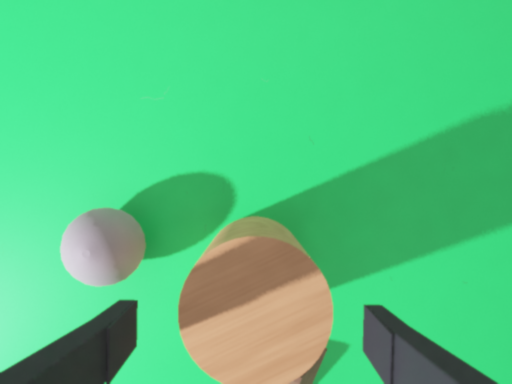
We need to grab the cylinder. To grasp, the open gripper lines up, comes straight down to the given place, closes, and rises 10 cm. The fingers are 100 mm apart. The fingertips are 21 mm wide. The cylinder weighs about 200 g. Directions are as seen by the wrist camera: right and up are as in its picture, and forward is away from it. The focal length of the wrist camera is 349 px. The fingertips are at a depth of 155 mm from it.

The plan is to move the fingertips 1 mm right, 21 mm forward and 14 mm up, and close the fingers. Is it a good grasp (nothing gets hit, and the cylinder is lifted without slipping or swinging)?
Yes.
